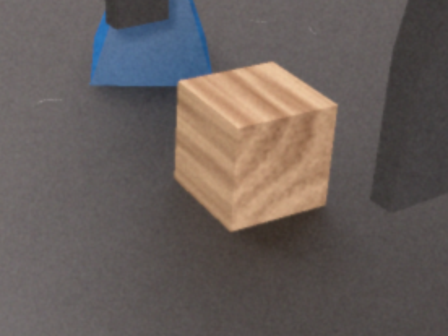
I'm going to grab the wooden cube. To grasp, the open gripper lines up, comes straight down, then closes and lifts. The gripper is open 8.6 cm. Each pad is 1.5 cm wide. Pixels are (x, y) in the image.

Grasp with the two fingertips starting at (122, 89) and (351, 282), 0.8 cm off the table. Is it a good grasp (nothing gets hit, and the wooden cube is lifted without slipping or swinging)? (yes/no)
yes
